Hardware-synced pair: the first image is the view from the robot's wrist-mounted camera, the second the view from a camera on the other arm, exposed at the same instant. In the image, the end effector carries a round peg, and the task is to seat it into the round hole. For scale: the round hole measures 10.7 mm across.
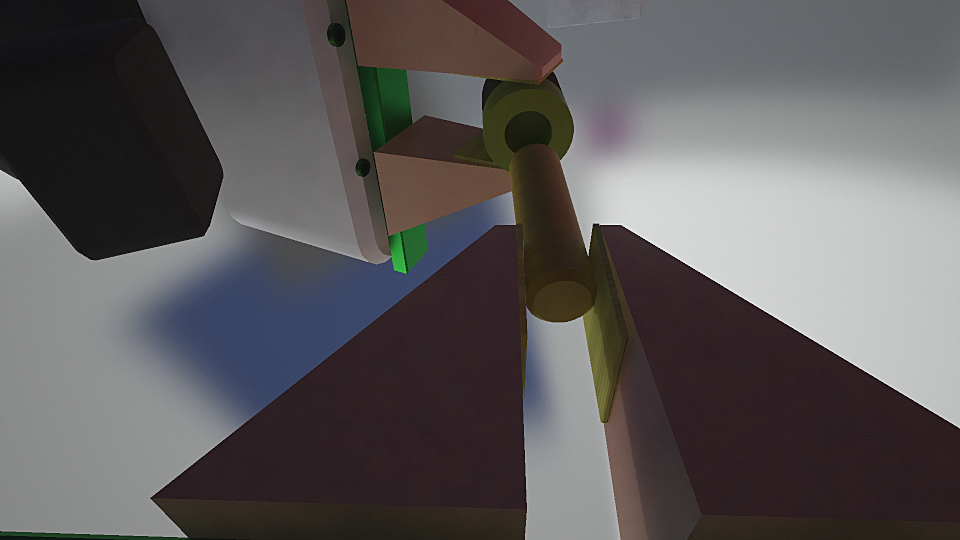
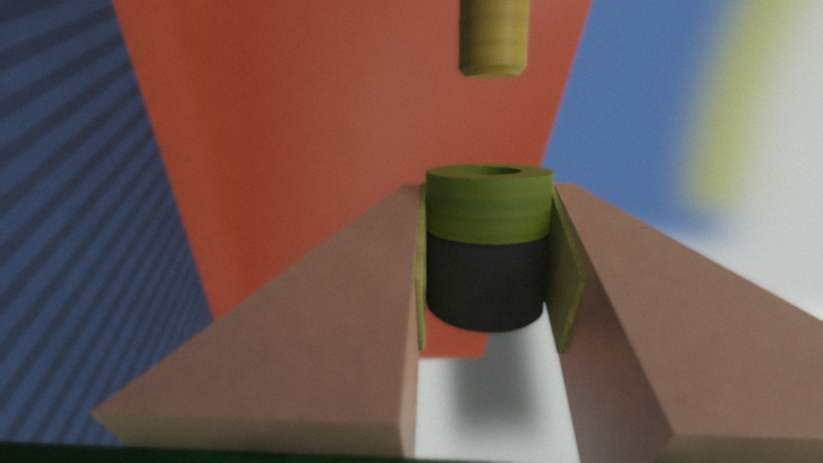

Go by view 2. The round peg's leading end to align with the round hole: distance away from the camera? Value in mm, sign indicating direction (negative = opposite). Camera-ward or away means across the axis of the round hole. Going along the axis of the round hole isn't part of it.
0
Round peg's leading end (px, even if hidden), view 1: [534, 164]
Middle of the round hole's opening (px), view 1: [528, 134]
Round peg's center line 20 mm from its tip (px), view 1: [545, 220]
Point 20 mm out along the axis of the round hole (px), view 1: [537, 178]
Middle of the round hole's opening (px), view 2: [488, 170]
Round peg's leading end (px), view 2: [491, 76]
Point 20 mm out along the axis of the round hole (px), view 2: [492, 35]
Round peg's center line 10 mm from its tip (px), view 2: [493, 3]
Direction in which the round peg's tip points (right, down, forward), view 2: [0.02, 0.97, 0.26]
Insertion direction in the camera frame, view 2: [0.01, 0.97, 0.26]
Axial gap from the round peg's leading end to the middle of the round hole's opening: 14 mm
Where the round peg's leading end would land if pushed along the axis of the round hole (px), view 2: [488, 170]
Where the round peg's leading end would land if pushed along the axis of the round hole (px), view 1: [528, 134]
